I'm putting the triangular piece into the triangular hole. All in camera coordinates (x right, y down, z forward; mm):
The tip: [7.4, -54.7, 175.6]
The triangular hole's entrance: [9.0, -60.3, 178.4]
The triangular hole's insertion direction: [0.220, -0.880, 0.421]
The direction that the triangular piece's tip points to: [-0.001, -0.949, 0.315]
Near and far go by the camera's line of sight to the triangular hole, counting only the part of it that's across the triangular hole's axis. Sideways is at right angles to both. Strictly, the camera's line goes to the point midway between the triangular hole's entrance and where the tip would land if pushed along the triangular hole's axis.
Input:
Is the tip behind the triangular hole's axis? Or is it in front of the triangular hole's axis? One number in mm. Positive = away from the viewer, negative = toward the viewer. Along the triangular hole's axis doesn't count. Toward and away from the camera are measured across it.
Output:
-0.1
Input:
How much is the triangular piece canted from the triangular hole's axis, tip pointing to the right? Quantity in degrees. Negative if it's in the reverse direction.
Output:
-13.6
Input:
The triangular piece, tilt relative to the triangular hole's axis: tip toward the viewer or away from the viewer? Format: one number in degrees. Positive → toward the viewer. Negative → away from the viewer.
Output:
5.4
